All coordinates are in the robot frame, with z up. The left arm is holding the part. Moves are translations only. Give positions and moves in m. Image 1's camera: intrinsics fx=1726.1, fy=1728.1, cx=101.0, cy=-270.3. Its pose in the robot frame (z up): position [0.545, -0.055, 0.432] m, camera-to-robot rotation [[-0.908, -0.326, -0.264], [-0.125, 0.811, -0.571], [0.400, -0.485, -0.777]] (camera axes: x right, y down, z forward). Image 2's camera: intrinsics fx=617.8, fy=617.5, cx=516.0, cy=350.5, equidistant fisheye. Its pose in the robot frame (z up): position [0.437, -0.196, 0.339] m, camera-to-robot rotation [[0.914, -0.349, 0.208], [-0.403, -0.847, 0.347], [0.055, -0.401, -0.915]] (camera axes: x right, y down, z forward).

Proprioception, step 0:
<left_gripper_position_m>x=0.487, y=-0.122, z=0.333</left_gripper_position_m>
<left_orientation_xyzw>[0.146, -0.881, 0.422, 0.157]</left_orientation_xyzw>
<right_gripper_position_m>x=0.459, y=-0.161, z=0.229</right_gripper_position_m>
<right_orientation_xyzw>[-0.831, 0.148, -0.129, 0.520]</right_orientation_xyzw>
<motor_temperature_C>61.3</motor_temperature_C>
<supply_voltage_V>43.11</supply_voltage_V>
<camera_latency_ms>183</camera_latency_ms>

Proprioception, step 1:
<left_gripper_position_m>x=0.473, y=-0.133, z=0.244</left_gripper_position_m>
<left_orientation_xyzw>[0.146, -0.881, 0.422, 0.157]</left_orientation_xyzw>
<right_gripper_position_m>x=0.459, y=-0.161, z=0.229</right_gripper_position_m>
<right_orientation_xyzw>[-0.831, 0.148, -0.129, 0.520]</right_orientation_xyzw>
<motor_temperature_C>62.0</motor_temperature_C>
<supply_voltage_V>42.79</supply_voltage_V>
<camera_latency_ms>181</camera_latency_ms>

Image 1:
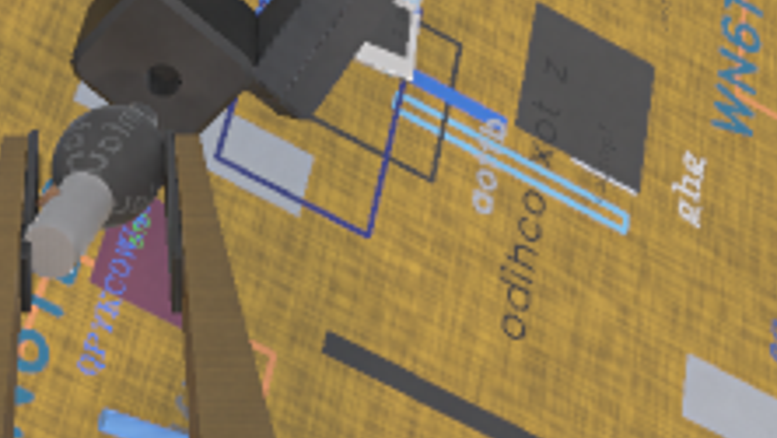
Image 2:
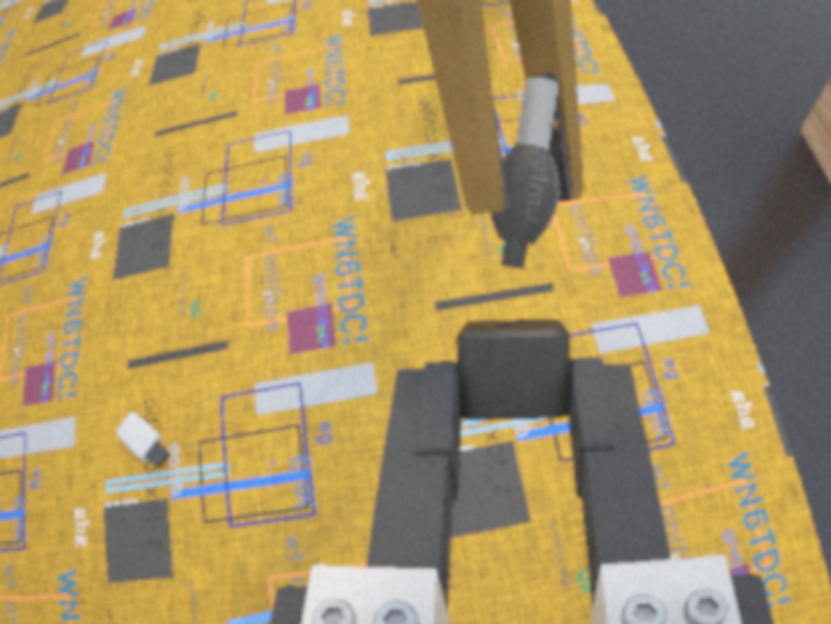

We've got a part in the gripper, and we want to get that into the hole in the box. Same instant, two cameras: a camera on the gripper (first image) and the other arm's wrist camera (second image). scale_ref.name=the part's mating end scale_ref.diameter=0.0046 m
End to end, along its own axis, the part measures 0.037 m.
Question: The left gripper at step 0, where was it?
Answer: x=0.487, y=-0.122, z=0.333

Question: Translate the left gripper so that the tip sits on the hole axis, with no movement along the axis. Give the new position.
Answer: x=0.472, y=-0.133, z=0.245
